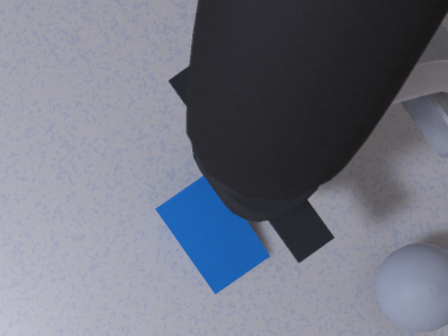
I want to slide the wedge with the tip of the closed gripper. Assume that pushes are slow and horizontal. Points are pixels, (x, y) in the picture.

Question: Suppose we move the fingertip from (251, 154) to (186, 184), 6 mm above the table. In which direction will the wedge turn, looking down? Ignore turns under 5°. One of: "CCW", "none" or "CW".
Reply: CCW
